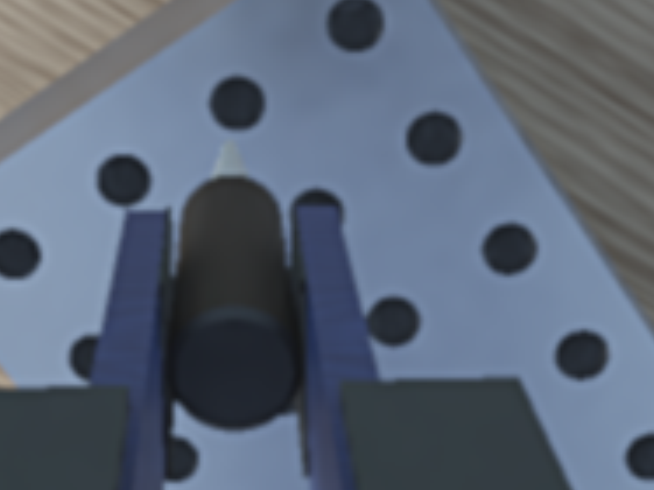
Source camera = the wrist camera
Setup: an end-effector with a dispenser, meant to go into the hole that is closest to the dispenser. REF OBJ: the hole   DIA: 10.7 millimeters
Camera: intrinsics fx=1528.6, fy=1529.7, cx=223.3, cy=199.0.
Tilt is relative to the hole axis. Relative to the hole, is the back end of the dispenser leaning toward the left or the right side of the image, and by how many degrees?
Toward the right side, 3 degrees

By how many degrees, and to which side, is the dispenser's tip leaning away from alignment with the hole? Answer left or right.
3 degrees, left
